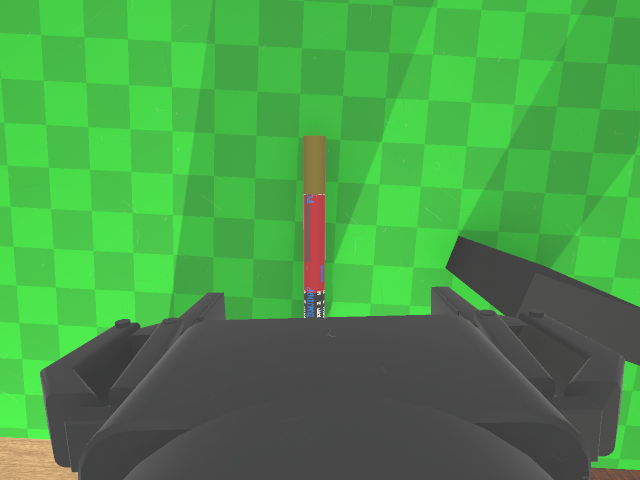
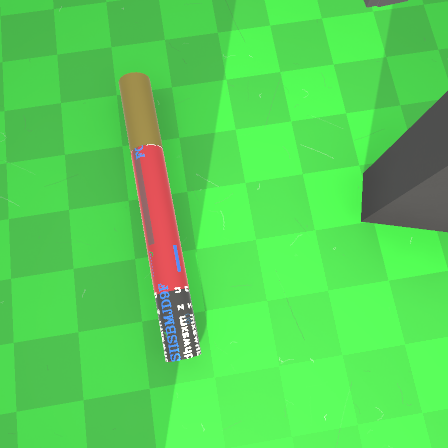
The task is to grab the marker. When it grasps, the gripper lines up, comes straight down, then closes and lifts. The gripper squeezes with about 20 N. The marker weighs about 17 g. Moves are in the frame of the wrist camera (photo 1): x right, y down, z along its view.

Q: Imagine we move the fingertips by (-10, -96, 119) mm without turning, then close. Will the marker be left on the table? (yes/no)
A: no
